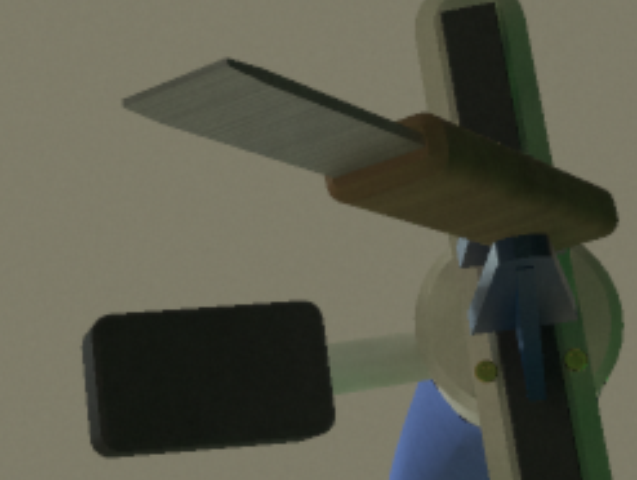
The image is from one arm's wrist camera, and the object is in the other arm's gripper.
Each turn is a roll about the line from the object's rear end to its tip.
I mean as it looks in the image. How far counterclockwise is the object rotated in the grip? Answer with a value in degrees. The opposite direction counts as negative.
4
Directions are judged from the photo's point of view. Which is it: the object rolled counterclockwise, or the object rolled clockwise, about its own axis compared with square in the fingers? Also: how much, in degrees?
4 degrees counterclockwise
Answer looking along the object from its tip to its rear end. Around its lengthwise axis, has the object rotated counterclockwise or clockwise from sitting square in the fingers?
Counterclockwise
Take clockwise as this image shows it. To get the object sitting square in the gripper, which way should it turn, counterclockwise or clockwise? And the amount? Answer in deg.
4 degrees clockwise
